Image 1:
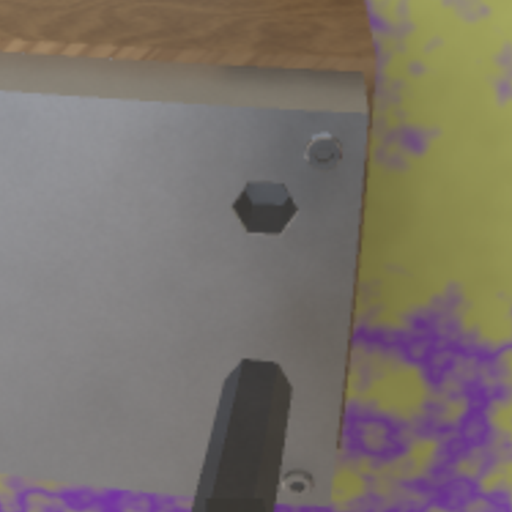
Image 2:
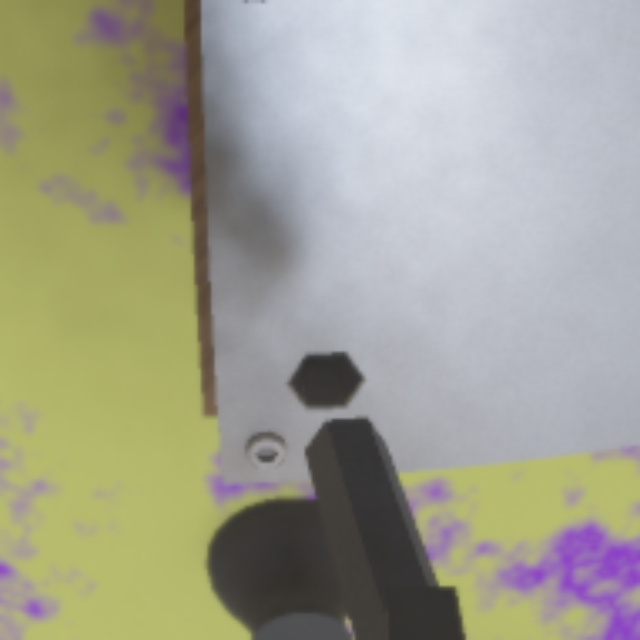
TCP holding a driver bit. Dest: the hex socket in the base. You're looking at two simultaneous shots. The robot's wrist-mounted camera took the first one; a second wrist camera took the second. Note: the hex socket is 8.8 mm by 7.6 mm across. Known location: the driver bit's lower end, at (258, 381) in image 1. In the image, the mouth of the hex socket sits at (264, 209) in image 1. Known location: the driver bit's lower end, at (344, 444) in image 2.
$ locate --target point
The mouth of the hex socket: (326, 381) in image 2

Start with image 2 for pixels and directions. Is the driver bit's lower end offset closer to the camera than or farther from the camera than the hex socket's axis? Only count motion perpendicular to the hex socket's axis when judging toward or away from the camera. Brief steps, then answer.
Image 2: tip at (344, 444), hex socket at (326, 381)
Image 1: tip at (258, 381), hex socket at (264, 209)
Let g be the gap along the axis, d the offset away from image 2's camera, and s the offset to the right in image 2
s ≈ 0.5 mm
In image 2 it looks 6.3 mm out along the axis: 0.56 g + 0.83 d = 6.3
In image 1 it looks 20.2 mm out along the axis: 0.45 g - 0.87 d + 0.21 s = 20.2
Solving: g = 25.7 mm, d = -9.8 mm
Final answer: closer
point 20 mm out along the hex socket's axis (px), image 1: (255, 284)
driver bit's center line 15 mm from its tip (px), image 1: (242, 465)
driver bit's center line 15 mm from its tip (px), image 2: (377, 546)
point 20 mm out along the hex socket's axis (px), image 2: (349, 486)
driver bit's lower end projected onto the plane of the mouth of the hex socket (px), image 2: (315, 310)
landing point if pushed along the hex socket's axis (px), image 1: (270, 273)
